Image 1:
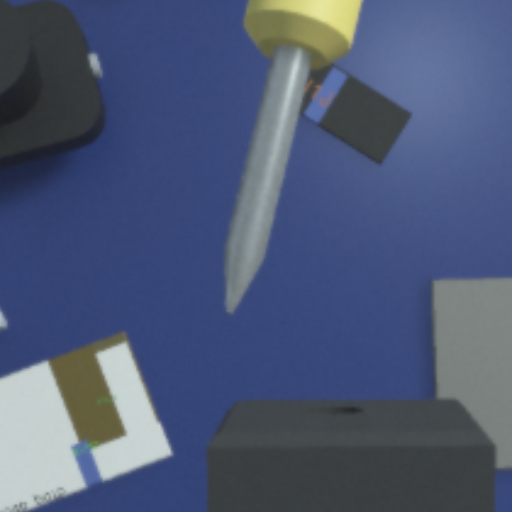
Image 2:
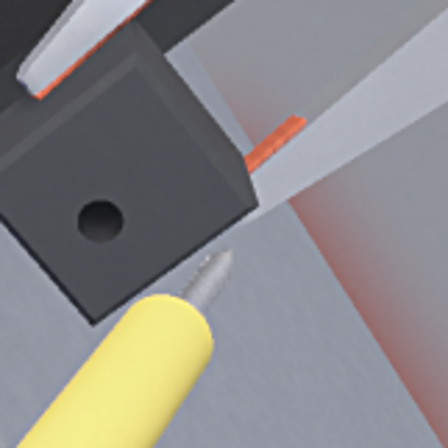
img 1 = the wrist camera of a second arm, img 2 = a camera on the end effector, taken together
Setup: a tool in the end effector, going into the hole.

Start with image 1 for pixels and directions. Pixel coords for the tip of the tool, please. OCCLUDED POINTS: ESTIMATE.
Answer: [229, 313]

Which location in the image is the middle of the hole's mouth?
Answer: [334, 410]

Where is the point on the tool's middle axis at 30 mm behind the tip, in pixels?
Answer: [296, 36]

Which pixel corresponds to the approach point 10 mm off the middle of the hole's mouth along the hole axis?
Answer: [334, 320]

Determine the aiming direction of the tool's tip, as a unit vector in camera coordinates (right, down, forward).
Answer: [-0.22, 0.97, -0.14]

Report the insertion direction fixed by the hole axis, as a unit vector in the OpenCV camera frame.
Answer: [0.01, 0.99, 0.13]

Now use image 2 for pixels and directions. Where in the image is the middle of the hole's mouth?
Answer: [100, 221]

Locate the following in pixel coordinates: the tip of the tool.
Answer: [230, 251]

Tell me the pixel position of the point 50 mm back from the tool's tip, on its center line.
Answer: [112, 413]

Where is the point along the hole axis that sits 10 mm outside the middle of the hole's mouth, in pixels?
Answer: [102, 248]

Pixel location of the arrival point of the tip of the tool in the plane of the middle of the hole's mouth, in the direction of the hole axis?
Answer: [222, 220]

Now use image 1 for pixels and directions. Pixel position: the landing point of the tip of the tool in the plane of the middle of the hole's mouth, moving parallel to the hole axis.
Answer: [231, 427]

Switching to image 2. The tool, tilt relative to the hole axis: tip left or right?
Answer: right

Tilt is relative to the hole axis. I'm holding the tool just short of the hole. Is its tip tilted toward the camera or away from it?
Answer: Away from the camera.

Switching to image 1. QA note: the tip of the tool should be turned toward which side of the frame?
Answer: Right

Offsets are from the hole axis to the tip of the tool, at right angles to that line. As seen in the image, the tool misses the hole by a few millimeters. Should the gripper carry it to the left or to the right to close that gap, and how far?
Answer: To the right, 11.0 mm

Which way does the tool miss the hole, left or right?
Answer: left
